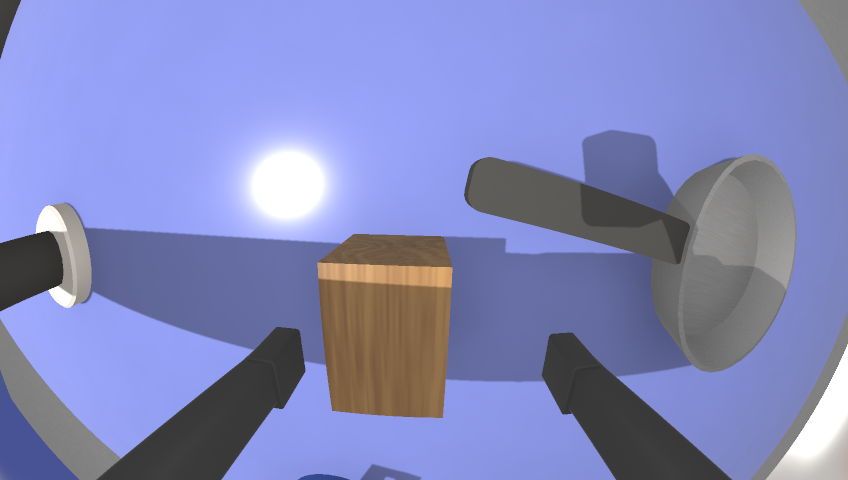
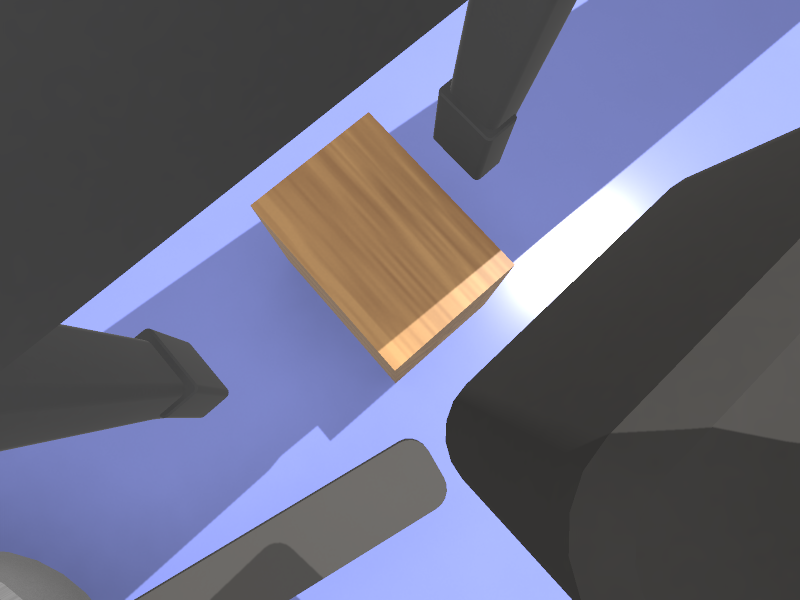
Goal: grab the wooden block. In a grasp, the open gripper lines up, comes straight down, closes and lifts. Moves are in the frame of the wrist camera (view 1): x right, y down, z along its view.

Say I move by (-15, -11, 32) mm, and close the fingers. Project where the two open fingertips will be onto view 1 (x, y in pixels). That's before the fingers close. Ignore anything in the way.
(296, 304) and (491, 310)

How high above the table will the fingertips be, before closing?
24 mm

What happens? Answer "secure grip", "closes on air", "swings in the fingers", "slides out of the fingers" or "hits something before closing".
secure grip
